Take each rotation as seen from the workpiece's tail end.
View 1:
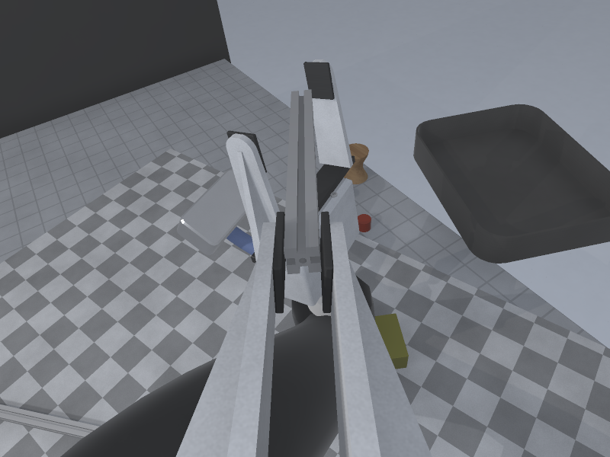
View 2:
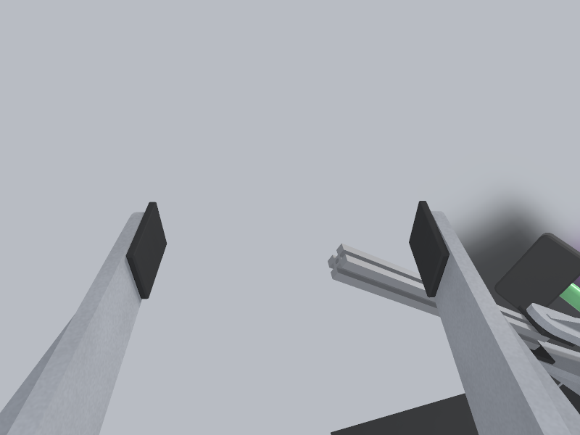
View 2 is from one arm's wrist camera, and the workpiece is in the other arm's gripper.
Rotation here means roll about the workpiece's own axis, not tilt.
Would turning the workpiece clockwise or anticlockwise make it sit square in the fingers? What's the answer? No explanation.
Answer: Clockwise

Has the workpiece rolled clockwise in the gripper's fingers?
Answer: No
